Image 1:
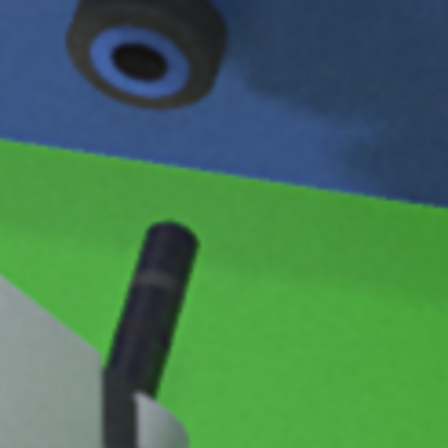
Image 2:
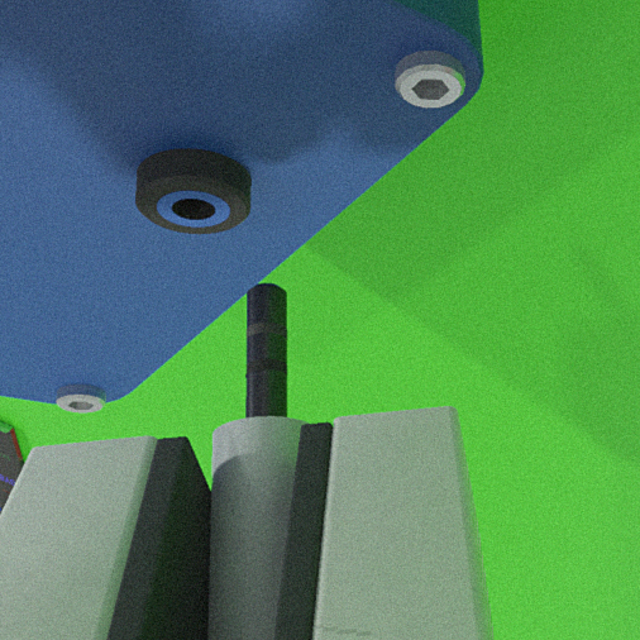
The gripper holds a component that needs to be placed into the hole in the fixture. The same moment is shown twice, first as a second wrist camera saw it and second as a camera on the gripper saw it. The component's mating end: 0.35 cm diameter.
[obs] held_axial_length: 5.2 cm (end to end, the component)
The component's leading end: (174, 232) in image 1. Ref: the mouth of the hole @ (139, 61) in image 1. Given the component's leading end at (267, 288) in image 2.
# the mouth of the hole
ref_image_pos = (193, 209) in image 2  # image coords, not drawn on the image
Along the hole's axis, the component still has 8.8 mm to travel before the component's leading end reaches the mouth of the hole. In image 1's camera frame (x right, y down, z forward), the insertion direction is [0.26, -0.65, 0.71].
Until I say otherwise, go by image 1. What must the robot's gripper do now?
Move the component 5 mm left and 4 mm to the near side. Then push it straight in.
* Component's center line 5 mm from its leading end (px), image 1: (154, 299)
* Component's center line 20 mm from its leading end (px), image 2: (266, 502)
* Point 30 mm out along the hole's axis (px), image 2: (179, 523)
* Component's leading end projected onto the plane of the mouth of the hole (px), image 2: (268, 205)
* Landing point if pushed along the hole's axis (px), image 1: (206, 125)
